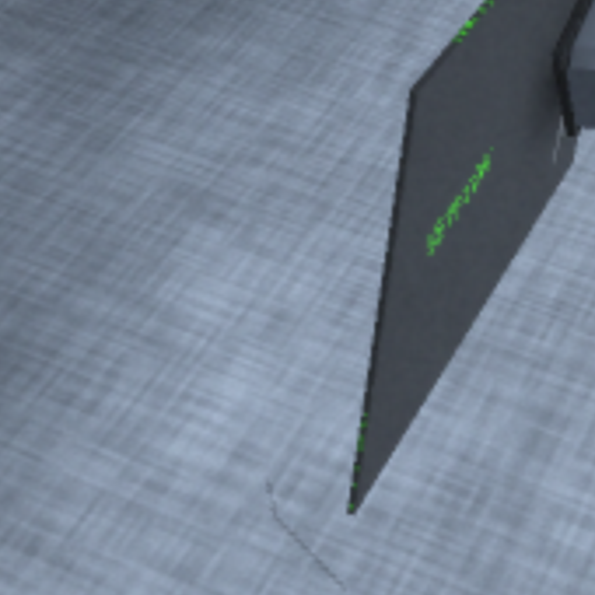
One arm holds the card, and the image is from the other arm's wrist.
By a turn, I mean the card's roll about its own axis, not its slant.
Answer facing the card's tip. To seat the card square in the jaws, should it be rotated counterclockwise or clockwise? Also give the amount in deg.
counterclockwise, 15°
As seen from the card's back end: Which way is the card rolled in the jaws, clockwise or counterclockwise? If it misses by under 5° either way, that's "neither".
counterclockwise
